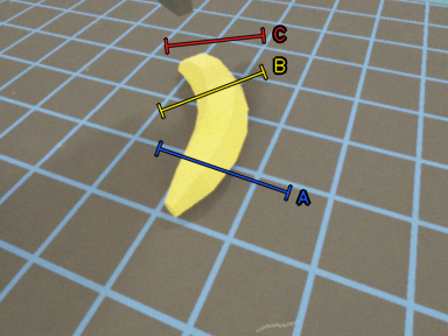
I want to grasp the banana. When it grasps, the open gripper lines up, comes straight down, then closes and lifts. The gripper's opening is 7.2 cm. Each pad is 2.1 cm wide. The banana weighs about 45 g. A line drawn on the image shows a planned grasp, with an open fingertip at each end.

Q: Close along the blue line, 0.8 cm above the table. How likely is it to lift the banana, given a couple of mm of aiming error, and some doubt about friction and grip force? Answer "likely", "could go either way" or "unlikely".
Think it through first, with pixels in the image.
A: Open fingertips: (158, 148) and (288, 192)
Way in: clear.
The fingers overlap it by 1.6 cm from their tips.
Width at the pads: 2.8 cm
Once gripped, the pads press on it about 10° from head-on.
Weight: about 45 g
Center of mass: (212, 112), 3.4 cm horizontally from the middle of where it's gripped
The pads can hold that.
Answer: likely
